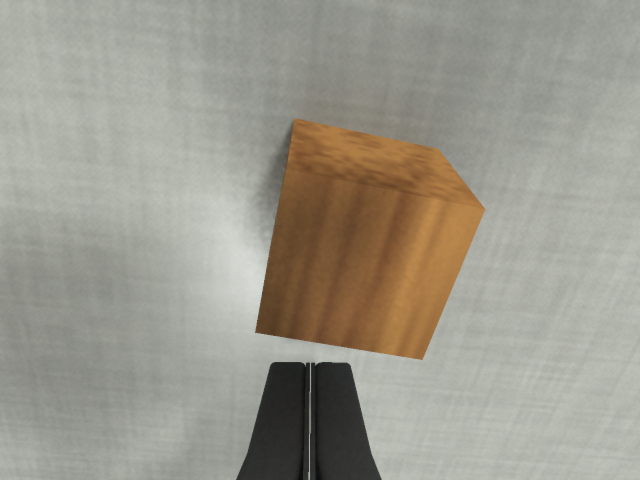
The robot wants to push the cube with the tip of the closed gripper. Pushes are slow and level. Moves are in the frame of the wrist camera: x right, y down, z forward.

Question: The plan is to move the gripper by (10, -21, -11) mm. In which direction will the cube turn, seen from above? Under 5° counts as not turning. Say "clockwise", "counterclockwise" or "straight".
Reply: counterclockwise
